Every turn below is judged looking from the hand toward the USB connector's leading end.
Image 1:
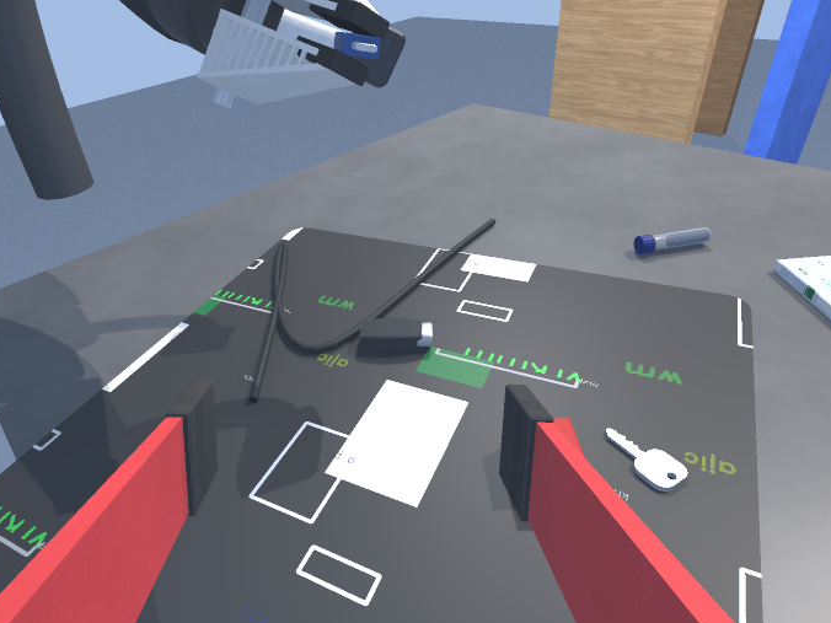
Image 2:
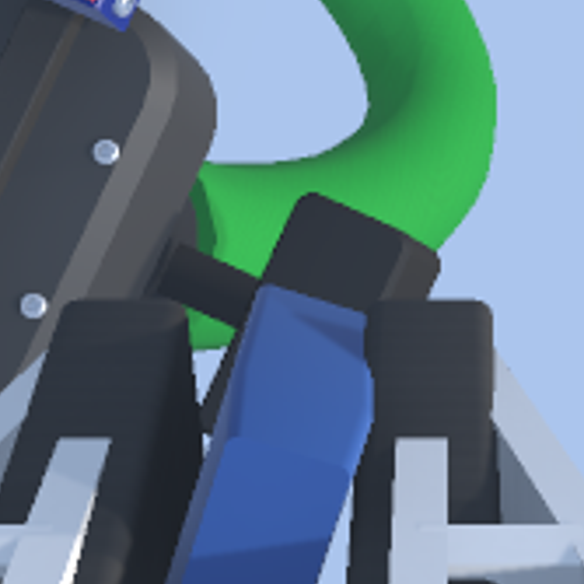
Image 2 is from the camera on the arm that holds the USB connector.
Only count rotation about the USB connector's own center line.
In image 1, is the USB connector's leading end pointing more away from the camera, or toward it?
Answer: toward
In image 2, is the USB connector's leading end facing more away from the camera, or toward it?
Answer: away
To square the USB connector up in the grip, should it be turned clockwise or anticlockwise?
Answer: anticlockwise
